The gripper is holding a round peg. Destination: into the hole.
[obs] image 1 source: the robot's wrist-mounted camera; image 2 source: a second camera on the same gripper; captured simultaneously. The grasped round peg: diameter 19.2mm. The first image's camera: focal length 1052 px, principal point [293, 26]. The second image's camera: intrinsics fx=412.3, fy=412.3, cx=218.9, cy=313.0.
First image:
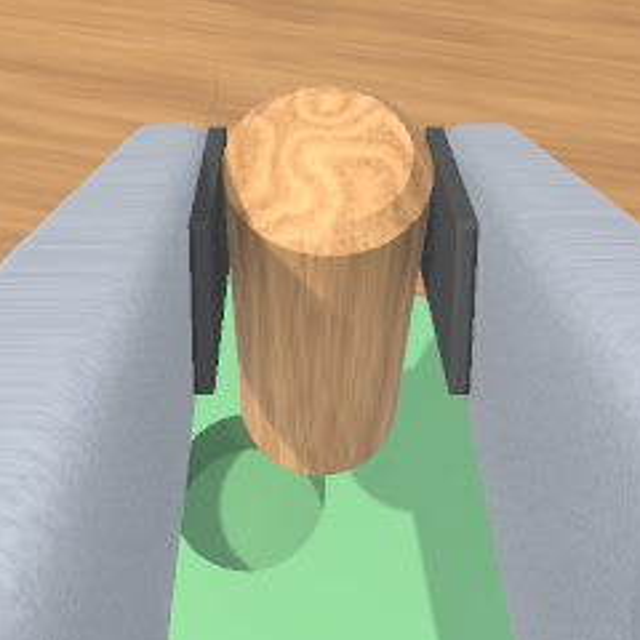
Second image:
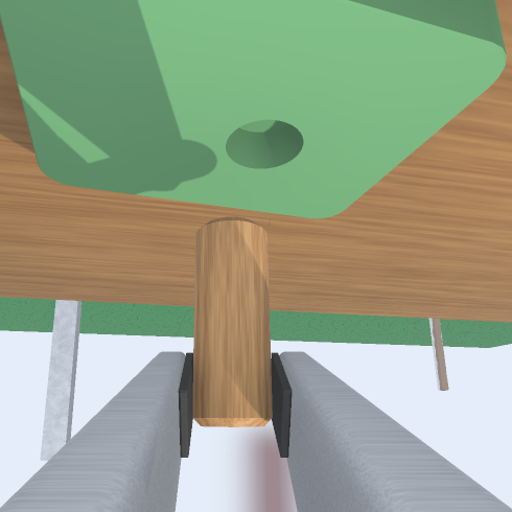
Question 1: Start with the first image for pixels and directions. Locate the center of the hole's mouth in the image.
[248, 488]

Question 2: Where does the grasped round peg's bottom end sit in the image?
[318, 403]

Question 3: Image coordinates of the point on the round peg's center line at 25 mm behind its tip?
[322, 300]

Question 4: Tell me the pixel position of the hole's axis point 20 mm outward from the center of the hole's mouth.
[243, 427]

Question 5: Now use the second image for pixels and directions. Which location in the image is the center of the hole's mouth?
[264, 146]

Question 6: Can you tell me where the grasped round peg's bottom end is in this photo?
[231, 229]

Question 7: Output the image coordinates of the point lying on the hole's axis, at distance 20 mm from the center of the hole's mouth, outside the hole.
[266, 211]

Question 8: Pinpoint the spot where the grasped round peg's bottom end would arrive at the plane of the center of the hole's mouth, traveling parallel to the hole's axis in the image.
[230, 148]

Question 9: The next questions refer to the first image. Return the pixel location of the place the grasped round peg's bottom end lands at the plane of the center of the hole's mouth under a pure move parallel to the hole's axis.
[315, 482]

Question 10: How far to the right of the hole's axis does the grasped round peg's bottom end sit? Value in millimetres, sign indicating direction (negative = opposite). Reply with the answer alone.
+9.5

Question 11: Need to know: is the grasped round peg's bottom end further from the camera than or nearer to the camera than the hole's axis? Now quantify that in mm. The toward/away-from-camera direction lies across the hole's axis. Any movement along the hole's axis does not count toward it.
0.5 mm further
